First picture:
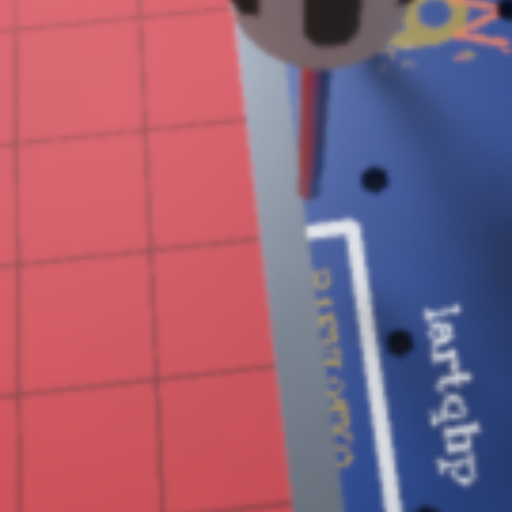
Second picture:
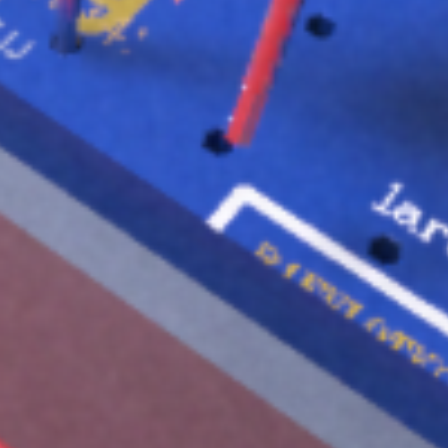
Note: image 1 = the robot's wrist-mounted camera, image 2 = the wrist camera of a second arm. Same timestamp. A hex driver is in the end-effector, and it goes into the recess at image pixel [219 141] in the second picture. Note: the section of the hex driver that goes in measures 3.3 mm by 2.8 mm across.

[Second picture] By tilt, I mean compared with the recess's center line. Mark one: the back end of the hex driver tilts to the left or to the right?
right
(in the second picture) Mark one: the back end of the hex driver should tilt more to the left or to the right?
left
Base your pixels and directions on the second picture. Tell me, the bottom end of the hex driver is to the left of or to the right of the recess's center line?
right
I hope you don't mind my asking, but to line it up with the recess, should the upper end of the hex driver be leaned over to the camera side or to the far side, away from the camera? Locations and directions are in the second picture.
Camera side
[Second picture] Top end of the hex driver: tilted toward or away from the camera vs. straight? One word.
away
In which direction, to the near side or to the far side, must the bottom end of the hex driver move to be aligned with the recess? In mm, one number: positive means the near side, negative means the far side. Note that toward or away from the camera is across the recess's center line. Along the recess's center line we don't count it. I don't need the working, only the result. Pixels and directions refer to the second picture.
-11.1
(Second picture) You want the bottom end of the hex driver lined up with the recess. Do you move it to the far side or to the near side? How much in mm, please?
far side, 11.1 mm
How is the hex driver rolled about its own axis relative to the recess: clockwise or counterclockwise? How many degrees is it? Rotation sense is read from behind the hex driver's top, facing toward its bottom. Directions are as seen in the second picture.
Unclear from this view: somewhere between 32° clockwise and 9° counterclockwise. I'd look again from closer, or from another side.
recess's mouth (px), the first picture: (375, 179)
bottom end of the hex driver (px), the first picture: (309, 190)
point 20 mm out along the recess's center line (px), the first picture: (369, 125)
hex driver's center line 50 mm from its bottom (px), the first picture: (317, 35)
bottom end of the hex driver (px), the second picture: (239, 136)
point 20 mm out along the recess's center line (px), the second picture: (236, 44)
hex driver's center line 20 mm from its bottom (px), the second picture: (278, 26)
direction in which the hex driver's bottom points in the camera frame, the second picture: [-0.15, 0.69, 0.70]
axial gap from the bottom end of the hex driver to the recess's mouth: 17.6 mm
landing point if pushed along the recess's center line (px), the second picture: (223, 218)
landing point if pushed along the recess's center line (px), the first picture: (319, 232)
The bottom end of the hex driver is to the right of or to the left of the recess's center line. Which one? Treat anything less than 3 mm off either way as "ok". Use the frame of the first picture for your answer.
left
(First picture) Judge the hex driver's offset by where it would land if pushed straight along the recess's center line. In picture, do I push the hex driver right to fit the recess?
Yes
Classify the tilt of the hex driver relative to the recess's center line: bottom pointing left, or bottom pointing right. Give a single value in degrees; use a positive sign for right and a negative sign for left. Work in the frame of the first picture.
-5
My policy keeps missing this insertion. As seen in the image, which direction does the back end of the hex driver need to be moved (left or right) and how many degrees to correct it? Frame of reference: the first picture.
Left, 5 degrees
